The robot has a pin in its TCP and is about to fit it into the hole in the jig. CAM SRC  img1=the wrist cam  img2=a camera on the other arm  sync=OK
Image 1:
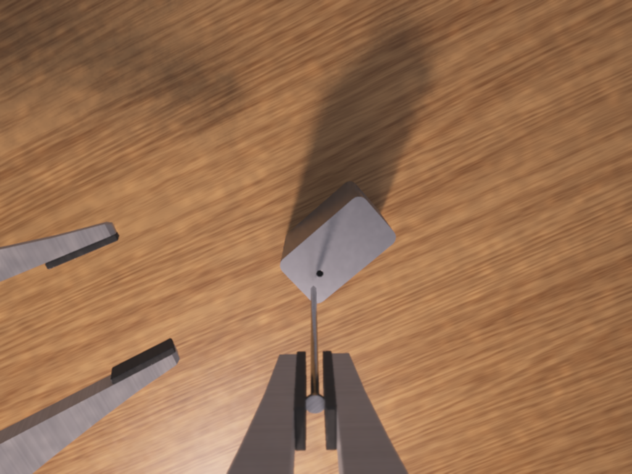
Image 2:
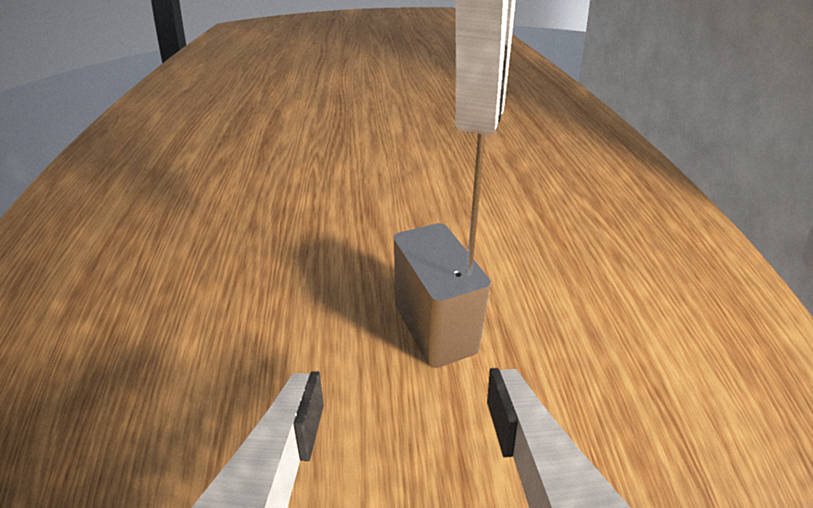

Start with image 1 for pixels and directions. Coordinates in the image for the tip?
(313, 285)
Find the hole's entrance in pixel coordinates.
(319, 273)
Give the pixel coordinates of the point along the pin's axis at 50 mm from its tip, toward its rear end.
(314, 351)
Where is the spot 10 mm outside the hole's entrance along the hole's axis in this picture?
(320, 283)
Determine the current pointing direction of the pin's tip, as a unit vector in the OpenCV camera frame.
[-0.01, -0.26, 0.96]
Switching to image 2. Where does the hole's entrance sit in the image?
(457, 274)
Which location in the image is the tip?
(468, 277)
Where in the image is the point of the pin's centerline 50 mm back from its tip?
(479, 153)
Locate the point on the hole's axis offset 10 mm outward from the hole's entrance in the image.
(459, 253)
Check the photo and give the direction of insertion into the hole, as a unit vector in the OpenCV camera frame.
[0.00, 0.78, 0.63]
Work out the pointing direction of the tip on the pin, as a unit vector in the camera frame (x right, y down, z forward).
[0.01, 0.78, 0.63]
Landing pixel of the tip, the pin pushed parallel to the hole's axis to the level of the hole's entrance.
(467, 281)
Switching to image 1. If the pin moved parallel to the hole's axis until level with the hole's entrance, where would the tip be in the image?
(313, 284)
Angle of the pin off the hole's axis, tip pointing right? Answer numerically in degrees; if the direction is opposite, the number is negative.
+0.1
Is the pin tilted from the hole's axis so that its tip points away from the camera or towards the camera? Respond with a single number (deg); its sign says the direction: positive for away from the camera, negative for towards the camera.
+0.5
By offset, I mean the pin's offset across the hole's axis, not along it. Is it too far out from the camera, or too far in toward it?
Too far out from the camera, 4 mm.
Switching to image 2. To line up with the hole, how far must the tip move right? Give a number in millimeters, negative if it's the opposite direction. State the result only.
-4
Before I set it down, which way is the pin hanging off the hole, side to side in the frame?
Right
